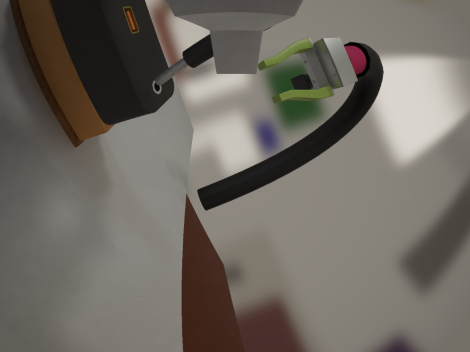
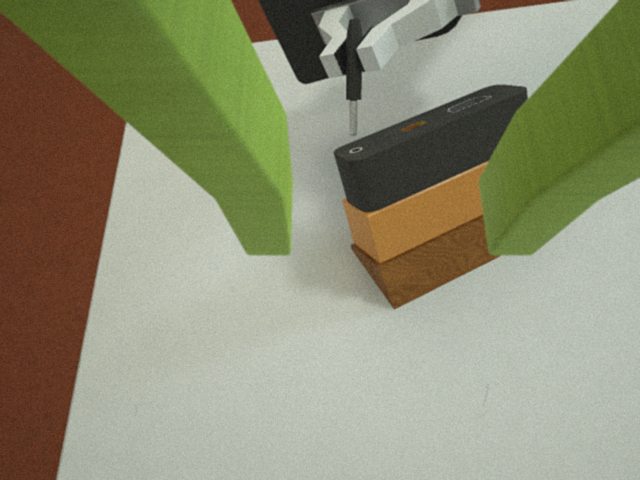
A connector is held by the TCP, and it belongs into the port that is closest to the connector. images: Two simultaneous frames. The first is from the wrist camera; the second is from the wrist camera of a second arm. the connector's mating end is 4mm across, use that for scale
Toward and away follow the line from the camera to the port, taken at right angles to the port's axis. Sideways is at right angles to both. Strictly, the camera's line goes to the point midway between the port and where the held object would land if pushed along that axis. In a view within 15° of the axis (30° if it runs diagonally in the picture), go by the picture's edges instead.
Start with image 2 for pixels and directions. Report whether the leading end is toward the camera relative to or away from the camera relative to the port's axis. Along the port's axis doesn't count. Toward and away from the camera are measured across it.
away

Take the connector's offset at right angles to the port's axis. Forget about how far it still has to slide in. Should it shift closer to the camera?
Yes

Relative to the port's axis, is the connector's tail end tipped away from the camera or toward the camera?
away

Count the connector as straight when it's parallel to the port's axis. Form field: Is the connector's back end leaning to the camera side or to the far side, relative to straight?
The back end leans 7° to the far side.

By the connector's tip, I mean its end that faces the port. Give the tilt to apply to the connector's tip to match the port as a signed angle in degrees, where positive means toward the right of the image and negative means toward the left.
+15°

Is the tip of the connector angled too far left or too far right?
Too far left
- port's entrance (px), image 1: (157,86)
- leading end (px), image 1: (157,82)
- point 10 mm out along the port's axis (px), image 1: (175,81)
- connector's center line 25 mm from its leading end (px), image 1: (204,49)
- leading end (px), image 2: (353,135)
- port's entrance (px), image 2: (355,150)
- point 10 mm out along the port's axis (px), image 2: (351,131)
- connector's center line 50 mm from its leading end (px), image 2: (354,31)
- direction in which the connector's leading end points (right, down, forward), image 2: [0.01, 0.94, 0.34]
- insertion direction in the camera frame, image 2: [0.28, 0.85, 0.44]
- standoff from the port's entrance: 5.8 mm
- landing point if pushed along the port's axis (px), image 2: (355,145)
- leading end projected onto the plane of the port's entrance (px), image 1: (146,86)

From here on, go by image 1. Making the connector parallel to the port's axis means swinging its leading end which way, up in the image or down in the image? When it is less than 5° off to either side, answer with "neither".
up

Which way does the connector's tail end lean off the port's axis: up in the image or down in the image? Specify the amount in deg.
up, 16°

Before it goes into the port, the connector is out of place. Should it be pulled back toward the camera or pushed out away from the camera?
Pushed out

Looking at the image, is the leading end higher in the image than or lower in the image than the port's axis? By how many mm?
higher, 1.9 mm

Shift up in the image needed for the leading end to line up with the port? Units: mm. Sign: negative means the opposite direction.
-1.9
